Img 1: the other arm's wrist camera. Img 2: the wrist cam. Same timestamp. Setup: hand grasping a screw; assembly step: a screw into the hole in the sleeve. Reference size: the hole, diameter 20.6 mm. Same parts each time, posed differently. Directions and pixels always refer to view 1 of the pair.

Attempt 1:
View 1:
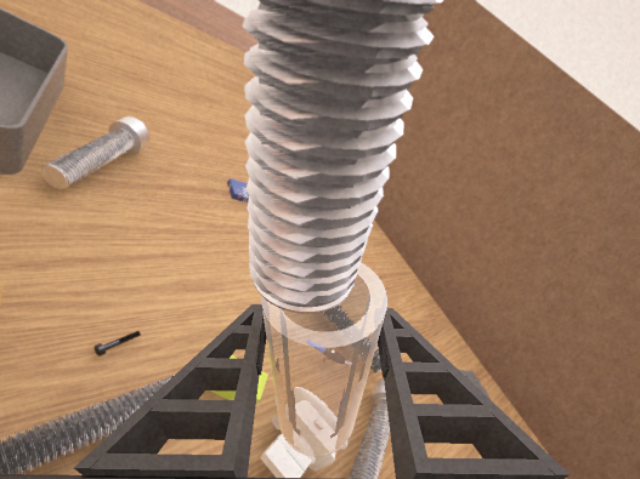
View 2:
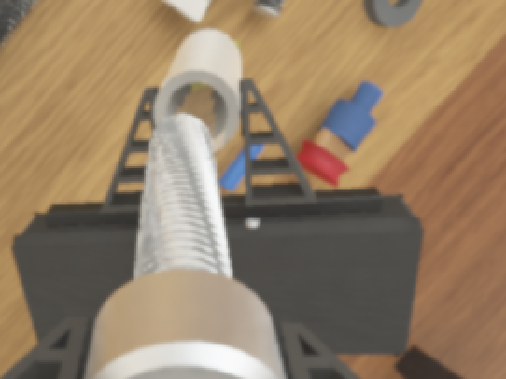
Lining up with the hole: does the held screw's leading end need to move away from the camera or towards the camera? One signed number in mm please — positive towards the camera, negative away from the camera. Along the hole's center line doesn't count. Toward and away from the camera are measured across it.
-5

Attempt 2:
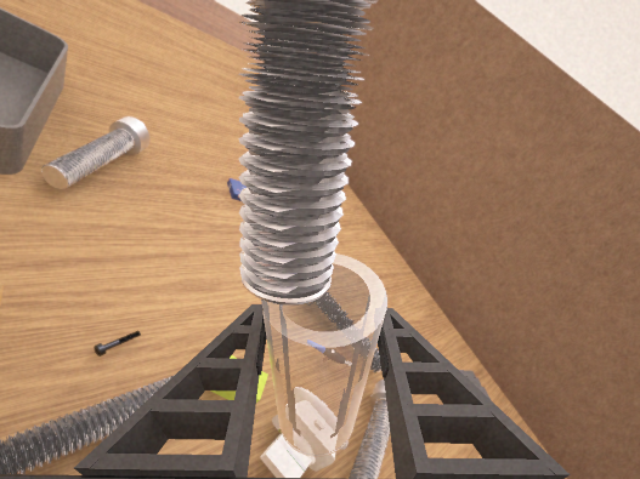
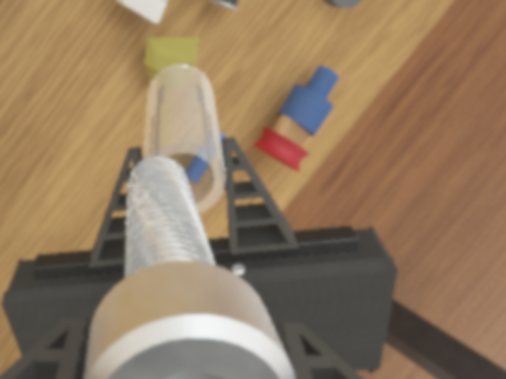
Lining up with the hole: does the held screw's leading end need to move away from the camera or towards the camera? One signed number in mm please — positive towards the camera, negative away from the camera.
1
